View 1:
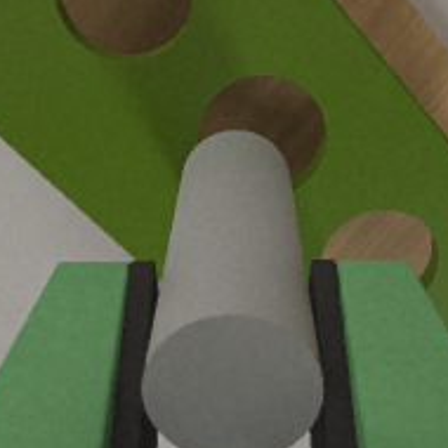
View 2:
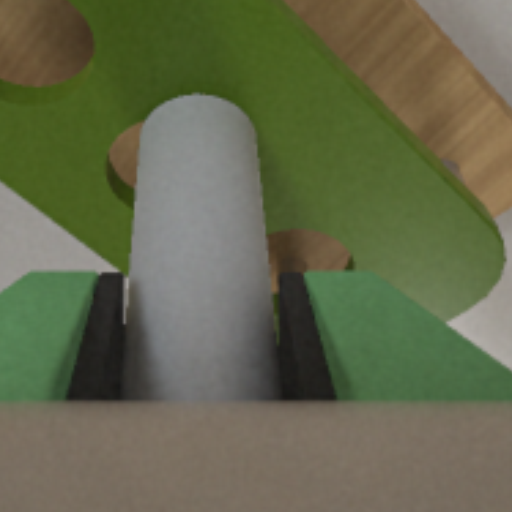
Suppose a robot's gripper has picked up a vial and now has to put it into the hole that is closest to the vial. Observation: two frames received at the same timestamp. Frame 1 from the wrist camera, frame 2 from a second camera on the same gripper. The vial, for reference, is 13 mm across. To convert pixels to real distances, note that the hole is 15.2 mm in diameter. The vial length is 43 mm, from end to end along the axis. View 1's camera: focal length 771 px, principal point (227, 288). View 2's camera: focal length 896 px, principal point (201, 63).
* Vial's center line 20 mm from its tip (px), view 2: (199, 265)
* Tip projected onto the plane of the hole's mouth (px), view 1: (235, 179)
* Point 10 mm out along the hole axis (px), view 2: (167, 228)
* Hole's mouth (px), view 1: (262, 139)
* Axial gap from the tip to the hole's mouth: 0 mm
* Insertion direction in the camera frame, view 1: [0.00, -0.49, 0.87]
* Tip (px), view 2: (197, 136)
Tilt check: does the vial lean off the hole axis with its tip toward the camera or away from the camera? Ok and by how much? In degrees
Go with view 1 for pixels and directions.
1.0° away
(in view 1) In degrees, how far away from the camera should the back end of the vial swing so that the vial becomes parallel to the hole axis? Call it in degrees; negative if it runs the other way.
+1.0
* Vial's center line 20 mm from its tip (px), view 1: (234, 251)
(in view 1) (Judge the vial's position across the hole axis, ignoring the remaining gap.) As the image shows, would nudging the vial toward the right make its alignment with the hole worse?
No
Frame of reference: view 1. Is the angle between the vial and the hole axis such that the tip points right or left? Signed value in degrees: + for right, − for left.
+0.6
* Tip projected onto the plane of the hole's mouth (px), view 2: (197, 135)
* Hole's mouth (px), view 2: (170, 170)
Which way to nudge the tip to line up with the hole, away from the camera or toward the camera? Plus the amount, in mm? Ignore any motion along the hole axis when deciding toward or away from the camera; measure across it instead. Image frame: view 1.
5 mm toward
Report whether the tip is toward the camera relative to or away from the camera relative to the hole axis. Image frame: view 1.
Away
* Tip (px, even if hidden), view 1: (235, 180)
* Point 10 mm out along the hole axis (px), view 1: (265, 169)
